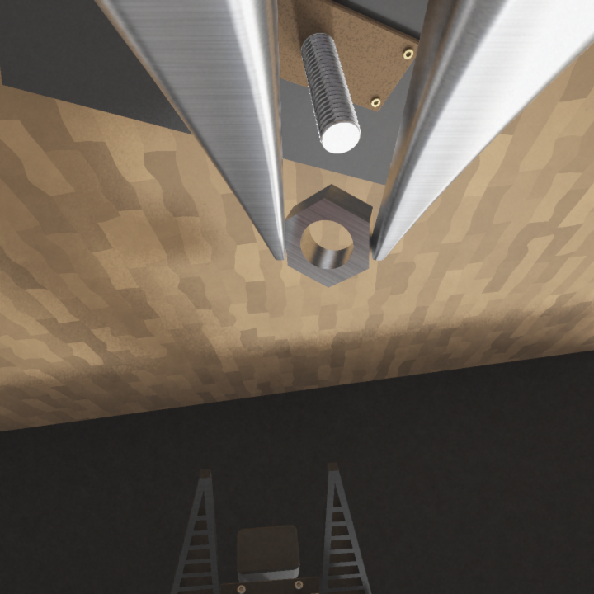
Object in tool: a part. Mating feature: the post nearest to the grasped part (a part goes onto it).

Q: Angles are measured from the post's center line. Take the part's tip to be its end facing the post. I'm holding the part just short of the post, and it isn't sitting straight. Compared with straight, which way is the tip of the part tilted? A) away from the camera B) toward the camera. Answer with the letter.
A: A

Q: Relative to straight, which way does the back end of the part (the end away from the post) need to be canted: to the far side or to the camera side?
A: Far side

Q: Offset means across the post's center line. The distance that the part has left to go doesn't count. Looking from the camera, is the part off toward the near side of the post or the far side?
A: Near side

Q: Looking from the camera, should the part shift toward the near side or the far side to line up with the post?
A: Far side

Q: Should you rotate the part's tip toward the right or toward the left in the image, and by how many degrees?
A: Toward the left, 12°

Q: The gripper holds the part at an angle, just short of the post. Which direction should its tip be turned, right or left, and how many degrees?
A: Left, 12 degrees

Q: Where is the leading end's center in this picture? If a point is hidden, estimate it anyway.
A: x=333, y=227

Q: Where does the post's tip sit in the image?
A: x=340, y=138

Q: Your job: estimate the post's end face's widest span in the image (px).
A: 38 px

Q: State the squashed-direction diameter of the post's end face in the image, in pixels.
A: 29 px

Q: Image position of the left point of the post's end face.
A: x=322, y=143

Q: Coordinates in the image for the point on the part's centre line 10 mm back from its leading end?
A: x=328, y=240

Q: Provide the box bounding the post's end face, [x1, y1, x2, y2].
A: [322, 122, 359, 153]

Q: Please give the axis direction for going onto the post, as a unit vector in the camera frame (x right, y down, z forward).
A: [-0.13, -0.86, 0.49]

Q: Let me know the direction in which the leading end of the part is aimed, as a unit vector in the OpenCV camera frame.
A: [0.22, -0.52, 0.83]

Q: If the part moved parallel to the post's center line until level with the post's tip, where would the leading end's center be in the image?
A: x=313, y=134

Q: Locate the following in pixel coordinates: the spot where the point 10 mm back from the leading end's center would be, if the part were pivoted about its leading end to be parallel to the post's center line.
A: x=338, y=252

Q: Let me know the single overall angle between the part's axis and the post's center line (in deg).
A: 35°
